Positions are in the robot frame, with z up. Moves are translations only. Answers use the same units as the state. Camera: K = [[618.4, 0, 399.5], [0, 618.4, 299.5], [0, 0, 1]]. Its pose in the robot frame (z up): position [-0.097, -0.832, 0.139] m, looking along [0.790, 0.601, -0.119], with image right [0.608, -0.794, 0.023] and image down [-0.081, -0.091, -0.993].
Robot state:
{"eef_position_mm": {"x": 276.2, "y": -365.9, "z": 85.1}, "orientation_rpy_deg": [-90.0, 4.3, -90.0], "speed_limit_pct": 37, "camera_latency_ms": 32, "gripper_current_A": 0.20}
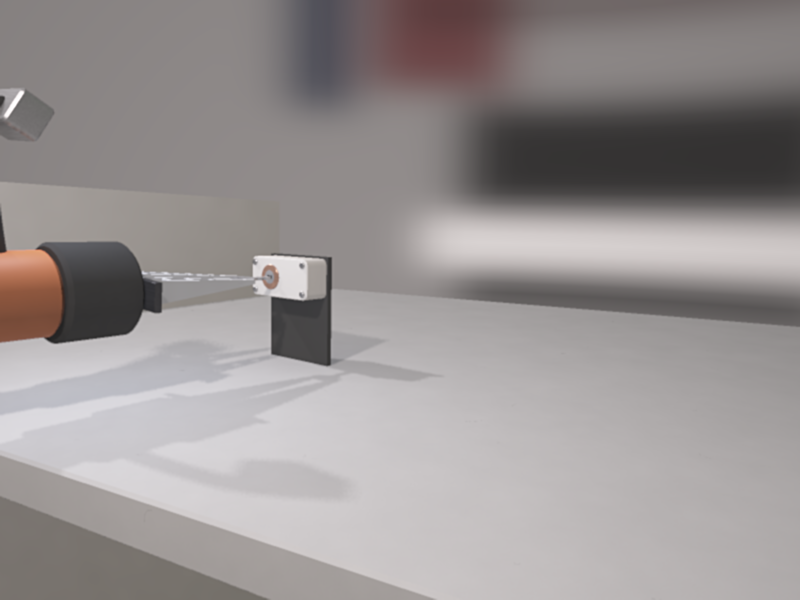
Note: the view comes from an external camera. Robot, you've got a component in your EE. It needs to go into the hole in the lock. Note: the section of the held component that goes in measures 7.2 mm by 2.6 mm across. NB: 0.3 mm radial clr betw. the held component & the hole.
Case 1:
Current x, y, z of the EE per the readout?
{"x": 276.2, "y": -365.9, "z": 85.1}
